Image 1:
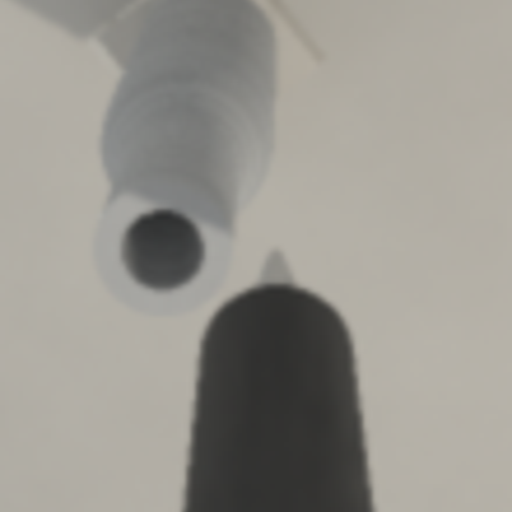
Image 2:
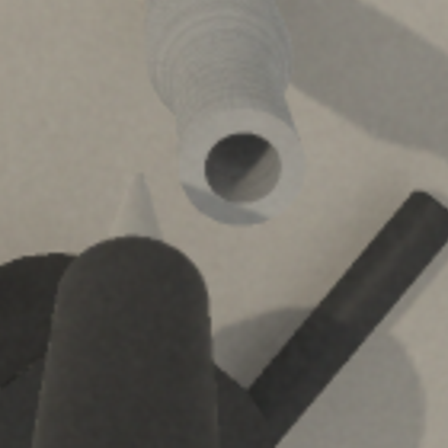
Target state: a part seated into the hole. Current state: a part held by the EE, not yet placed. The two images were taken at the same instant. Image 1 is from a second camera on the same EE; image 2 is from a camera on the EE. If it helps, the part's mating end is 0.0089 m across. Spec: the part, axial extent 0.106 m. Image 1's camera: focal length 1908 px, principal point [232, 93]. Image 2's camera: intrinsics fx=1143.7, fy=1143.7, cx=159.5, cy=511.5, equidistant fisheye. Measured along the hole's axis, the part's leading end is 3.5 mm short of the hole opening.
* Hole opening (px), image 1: [162, 250]
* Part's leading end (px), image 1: [275, 256]
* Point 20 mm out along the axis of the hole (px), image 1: [149, 306]
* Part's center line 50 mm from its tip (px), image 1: [277, 428]
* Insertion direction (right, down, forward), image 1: [0.03, -0.21, 0.98]
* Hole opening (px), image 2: [242, 168]
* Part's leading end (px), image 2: [138, 179]
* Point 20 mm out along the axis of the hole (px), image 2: [256, 234]
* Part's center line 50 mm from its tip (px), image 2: [128, 403]
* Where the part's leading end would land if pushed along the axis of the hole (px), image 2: [138, 169]
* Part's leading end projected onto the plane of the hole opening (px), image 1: [276, 247]

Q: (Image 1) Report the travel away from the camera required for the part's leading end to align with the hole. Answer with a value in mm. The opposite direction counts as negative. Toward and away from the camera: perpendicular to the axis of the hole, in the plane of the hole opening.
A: +2.0

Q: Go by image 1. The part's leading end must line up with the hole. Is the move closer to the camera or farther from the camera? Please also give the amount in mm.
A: Farther, 2.0 mm

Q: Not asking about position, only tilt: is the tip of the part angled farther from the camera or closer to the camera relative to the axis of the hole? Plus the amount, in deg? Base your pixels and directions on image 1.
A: 0 degrees

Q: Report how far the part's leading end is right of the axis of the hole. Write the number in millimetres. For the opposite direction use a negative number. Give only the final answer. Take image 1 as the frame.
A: +12.7

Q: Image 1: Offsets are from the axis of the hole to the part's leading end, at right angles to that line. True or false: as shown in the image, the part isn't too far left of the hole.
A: True
